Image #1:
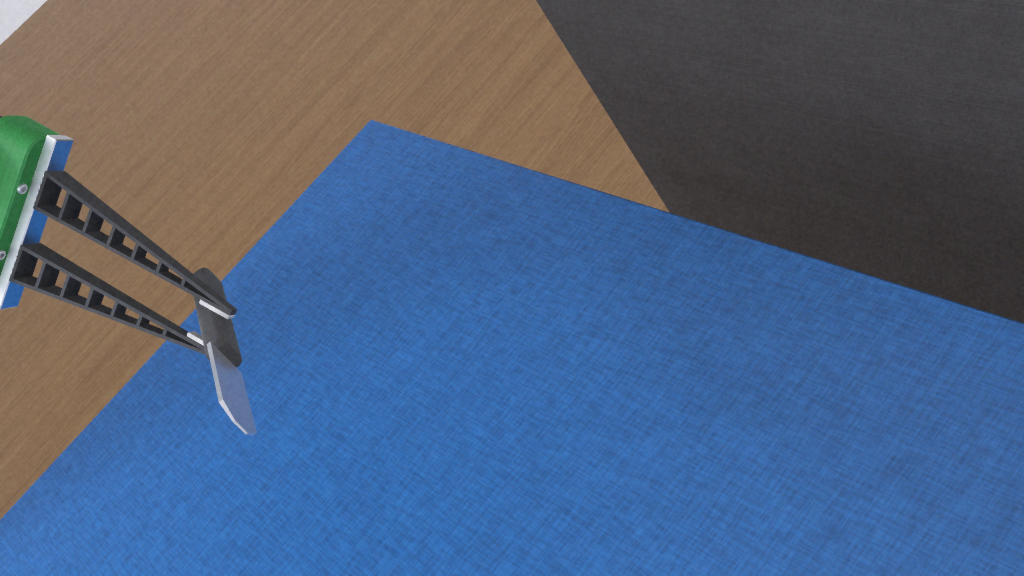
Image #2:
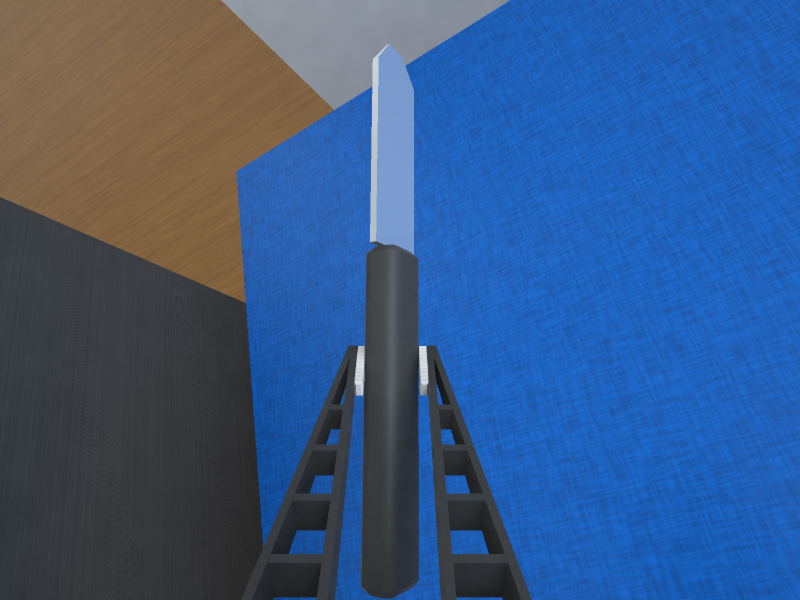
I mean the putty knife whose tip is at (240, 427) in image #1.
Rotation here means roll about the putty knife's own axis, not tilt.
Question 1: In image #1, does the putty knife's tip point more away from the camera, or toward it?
toward
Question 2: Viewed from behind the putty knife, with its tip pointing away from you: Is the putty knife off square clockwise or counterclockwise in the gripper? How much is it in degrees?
31° counterclockwise
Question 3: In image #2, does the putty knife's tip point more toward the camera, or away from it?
away
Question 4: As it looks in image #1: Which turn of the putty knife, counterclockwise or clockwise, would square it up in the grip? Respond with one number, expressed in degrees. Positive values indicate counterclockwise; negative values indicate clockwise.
31
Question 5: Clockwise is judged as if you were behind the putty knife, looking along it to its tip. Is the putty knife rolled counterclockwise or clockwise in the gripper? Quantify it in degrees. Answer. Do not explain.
31° counterclockwise
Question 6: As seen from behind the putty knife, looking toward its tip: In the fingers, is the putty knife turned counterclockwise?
yes
